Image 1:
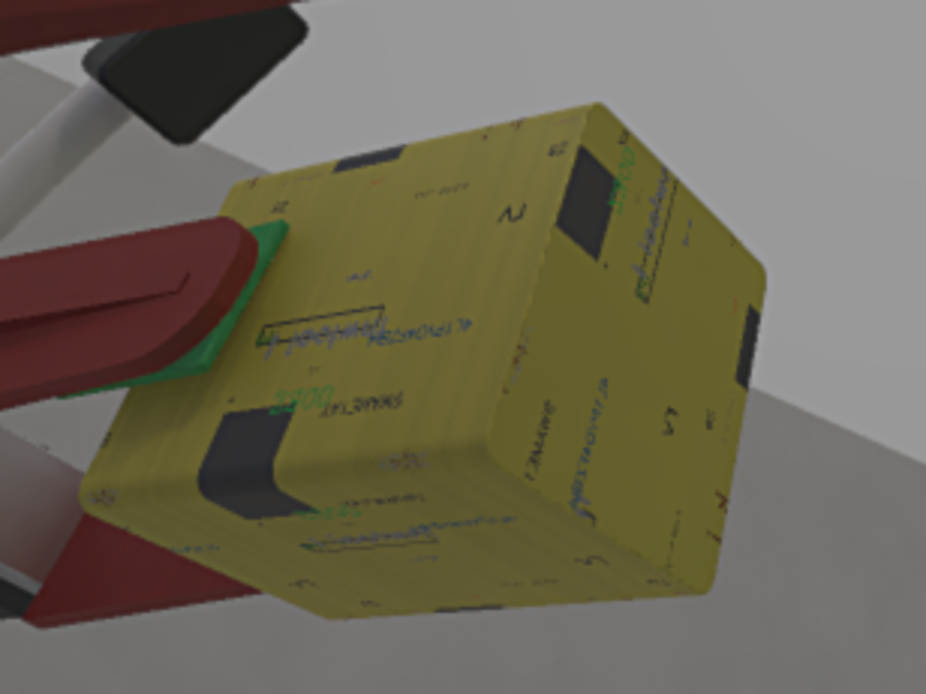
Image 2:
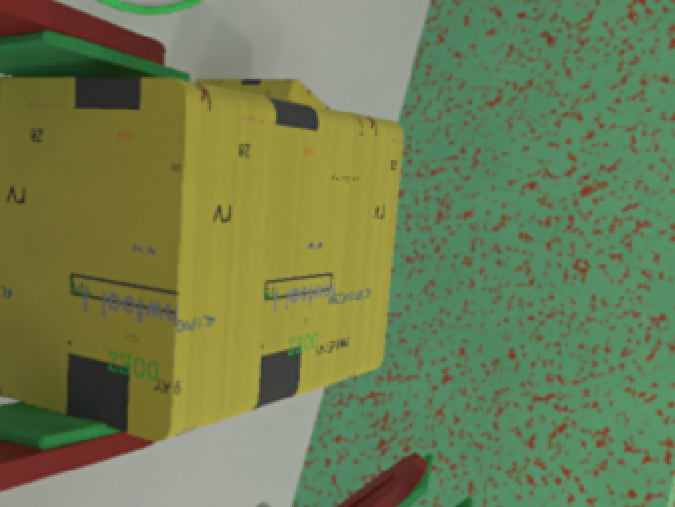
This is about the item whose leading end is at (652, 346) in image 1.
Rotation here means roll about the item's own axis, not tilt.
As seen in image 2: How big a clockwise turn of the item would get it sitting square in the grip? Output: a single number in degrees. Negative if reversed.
-5
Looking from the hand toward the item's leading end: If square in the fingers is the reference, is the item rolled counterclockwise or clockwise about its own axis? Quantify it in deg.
5° clockwise
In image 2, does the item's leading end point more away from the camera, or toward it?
away
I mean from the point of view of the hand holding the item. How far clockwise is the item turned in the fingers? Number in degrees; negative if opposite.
5
